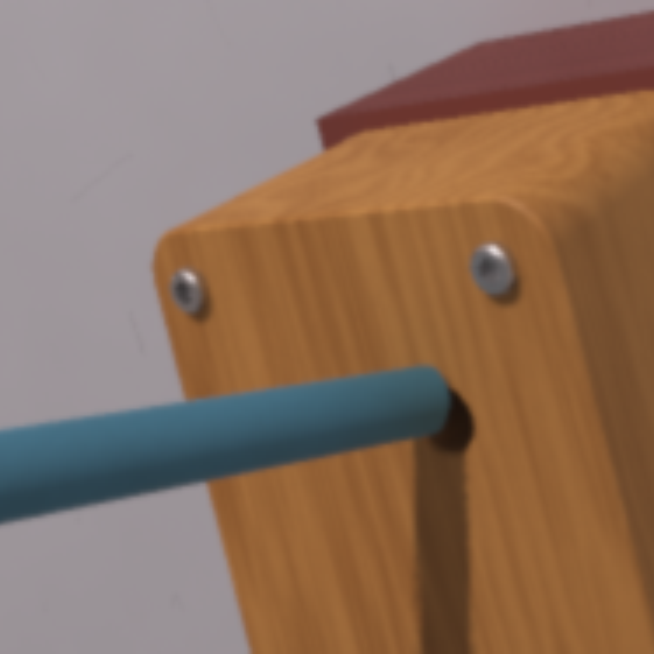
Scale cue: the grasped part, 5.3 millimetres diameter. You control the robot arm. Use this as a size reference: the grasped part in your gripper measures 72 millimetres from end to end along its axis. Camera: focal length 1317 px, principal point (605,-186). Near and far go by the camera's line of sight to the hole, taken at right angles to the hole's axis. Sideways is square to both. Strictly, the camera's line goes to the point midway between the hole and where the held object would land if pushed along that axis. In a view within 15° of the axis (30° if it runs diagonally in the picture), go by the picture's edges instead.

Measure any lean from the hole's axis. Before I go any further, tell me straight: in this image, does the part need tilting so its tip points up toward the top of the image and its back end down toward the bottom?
Yes
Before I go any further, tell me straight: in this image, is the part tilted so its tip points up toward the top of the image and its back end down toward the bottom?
No
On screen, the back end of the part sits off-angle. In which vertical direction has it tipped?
Up
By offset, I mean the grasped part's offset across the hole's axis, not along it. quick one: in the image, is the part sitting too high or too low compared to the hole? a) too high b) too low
a
